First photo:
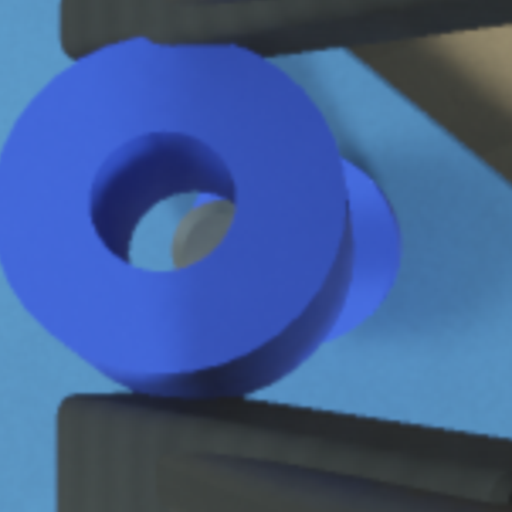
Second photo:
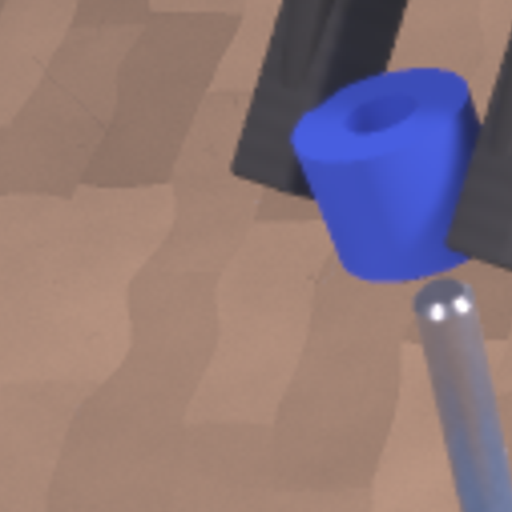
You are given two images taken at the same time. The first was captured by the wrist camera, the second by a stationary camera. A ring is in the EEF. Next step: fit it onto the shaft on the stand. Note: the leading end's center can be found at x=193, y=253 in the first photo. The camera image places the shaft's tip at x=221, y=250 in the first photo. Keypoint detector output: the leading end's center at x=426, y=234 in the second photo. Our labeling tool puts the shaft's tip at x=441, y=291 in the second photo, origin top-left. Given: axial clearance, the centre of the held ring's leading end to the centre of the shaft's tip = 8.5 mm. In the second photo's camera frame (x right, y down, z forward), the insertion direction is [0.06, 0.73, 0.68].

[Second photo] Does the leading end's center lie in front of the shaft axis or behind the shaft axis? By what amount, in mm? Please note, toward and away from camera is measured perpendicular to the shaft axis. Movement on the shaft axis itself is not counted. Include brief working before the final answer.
Leading end at x=426, y=234, shaft at x=441, y=291
Gap along the axis ≈ 8.5 mm
Pushed straight on, it lands at x=439, y=295
Its miss has a component of 3.2 px toward the viewer
Scale that way ≈ 5.65 px/mm
Offset = 3.2 / 5.65 = 0.6 mm
Answer: 0.6 mm in front
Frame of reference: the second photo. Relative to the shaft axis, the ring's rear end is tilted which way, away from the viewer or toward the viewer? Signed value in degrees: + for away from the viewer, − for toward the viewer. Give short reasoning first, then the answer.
Leading end at x=426, y=234
10 mm back along its center line: x=396, y=155
If it were straight, that would be at x=409, y=159
The difference has a component of 8.6 px away from the viewer
At about 5.53 px/mm, that's 8.6 / 5.53 = 1.6 mm
Its rear end leans asin(1.6 / 10) = 9° that way, so its leading end points toward the viewer
Answer: 9
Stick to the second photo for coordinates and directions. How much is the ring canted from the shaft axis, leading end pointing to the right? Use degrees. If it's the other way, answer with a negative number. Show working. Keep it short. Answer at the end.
Leading end at x=426, y=234
10 mm back along its center line: x=396, y=155
If it were straight, that would be at x=409, y=159
The difference has a component of 12.2 px to the left
At about 9.67 px/mm, that's 12.2 / 9.67 = 1.3 mm
Its rear end leans asin(1.3 / 10) = 7° that way, so its leading end points to the right
Answer: 7
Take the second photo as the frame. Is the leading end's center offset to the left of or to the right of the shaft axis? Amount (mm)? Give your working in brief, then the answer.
Leading end at x=426, y=234, shaft at x=441, y=291
Gap along the axis ≈ 8.5 mm
Pushed straight on, it lands at x=439, y=295
Its miss has a component of 3.2 px to the left
Scale that way ≈ 9.23 px/mm
Offset = 3.2 / 9.23 = 0.3 mm
Answer: 0.3 mm left
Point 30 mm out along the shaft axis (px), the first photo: x=146, y=253
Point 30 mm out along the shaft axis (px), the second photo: x=392, y=65
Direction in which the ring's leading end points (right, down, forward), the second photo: [0.22, 0.79, 0.58]
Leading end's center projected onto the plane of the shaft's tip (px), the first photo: x=211, y=252
